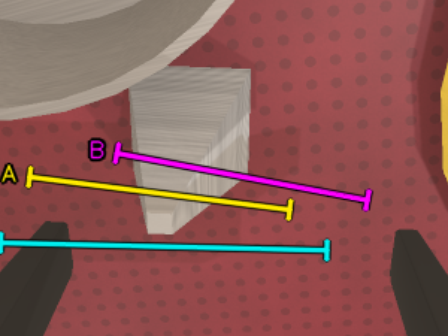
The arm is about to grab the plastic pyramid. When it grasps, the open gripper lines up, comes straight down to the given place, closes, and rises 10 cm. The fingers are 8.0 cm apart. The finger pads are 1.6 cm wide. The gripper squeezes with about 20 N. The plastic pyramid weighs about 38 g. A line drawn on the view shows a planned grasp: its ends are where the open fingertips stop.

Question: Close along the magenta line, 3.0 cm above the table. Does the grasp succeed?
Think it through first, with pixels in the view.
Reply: Open fingertips: (117, 153) and (367, 200)
Way in: clear.
The fingers overlap it by 2.6 cm from their tips.
Width at the pads: 2.3 cm
Once gripped, the pads press on it about 20° from head-on.
Weight: about 38 g
Center of mass: (183, 144), 0.1 cm horizontally from the middle of where it's gripped
The pads can hold that.
Answer: Yes.
